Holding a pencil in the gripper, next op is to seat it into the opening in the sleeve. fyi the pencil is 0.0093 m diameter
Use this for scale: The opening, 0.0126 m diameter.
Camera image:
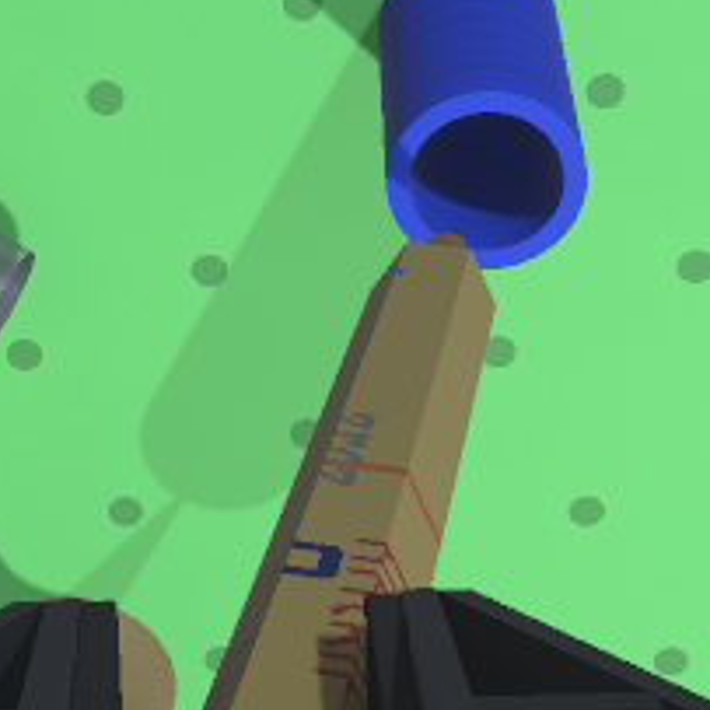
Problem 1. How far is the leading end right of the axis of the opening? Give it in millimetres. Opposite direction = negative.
-3
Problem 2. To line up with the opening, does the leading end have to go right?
yes
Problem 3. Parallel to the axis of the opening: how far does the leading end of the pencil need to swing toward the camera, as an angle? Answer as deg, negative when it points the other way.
+14.6
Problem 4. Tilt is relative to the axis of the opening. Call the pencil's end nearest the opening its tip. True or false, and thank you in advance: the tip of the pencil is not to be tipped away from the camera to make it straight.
True
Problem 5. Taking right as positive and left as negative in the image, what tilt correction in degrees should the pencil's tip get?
-5.4°
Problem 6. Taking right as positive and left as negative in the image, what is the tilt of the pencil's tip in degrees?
5.4°
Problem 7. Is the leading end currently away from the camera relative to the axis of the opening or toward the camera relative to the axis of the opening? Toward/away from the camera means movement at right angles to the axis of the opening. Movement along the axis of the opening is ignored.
away
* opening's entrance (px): (486, 182)
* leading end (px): (453, 233)
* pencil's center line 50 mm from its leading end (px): (394, 421)
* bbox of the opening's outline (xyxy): [408, 112, 564, 250]
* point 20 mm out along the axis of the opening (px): (501, 302)
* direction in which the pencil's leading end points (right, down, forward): [0.20, -0.25, 0.95]
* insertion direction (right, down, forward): [0.07, -0.47, 0.88]
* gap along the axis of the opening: 2 mm
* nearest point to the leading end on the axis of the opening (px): (488, 195)
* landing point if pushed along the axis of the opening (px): (452, 219)
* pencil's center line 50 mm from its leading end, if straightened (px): (488, 592)
